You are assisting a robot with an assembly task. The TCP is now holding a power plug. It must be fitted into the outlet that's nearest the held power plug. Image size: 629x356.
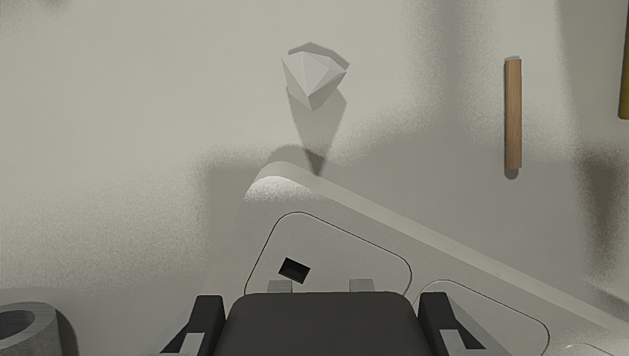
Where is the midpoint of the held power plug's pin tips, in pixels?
(320, 285)
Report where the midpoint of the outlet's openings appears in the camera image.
(327, 285)
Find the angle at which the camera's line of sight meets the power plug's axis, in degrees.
27.2°
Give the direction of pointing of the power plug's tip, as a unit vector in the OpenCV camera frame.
[0.01, -0.23, 0.97]
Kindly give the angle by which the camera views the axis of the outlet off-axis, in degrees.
26.8°
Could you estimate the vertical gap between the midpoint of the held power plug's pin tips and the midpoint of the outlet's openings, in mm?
9.2 mm
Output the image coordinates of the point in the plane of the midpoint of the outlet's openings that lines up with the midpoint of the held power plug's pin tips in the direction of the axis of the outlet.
(320, 271)
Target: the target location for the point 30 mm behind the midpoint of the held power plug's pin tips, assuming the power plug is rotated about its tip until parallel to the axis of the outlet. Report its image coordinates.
(322, 351)
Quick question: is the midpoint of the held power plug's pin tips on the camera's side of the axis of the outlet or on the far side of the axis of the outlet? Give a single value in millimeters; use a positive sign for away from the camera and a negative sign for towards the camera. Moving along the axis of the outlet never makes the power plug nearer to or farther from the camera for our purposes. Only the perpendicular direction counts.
-4.8
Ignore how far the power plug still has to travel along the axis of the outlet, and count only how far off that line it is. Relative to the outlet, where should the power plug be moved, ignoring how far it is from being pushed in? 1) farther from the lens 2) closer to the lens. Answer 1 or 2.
1
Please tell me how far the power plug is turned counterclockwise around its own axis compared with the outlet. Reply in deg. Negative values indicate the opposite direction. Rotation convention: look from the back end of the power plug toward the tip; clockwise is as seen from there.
27.0
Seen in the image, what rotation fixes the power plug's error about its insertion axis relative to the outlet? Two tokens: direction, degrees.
clockwise 27.0
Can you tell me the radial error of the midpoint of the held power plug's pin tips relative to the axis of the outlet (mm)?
5.2 mm
